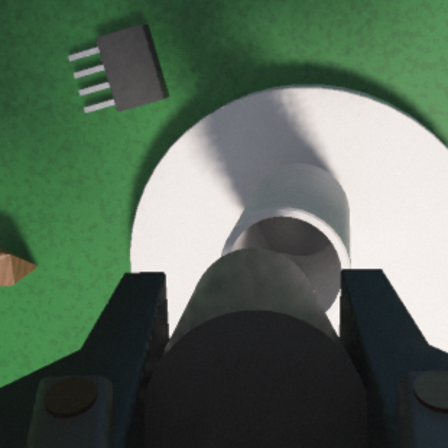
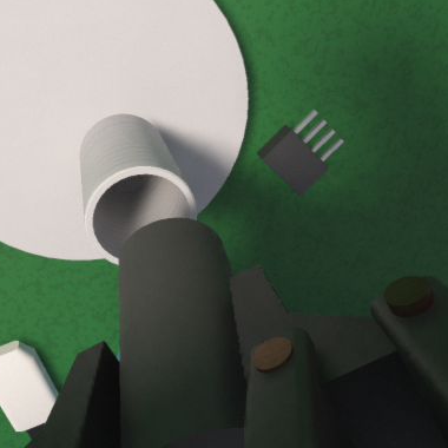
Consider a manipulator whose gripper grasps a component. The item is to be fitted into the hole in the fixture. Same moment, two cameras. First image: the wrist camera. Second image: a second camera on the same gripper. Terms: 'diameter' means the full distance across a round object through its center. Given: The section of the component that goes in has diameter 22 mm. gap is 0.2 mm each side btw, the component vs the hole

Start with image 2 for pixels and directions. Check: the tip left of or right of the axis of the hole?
Right
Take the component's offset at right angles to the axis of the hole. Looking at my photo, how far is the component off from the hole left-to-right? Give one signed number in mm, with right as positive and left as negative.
+3 mm
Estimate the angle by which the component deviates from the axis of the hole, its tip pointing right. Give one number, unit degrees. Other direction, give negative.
6
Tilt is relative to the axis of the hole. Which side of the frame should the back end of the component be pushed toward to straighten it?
Right
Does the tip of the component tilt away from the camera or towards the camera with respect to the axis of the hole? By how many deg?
Towards, 10°
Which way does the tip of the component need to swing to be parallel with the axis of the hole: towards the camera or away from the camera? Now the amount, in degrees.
Away, 10°
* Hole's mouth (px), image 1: (284, 272)
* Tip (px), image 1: (253, 310)
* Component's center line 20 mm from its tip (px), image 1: (254, 352)
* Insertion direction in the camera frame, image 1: [0.15, -0.10, 0.98]
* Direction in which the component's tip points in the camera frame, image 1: [0.01, 0.04, 1.00]
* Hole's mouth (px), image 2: (142, 219)
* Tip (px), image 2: (171, 259)
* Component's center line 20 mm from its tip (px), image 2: (187, 344)
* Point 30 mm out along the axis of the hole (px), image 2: (165, 296)
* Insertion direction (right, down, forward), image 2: [-0.21, -0.35, 0.91]
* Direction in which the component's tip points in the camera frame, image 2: [-0.15, -0.53, 0.83]
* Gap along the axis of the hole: 20 mm
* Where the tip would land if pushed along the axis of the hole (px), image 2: (155, 214)
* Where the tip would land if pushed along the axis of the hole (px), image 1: (268, 267)
